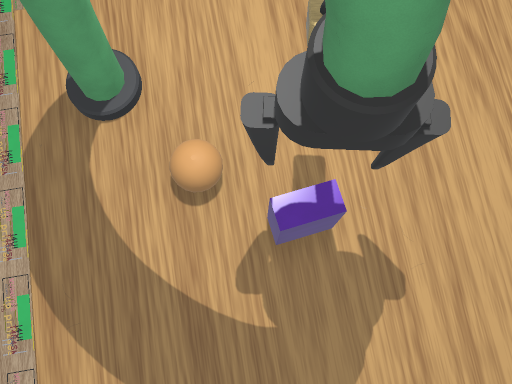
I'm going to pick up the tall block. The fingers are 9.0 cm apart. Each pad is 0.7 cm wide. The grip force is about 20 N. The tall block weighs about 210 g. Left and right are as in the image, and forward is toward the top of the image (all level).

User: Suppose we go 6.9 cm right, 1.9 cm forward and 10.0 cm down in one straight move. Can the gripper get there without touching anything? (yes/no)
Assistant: yes
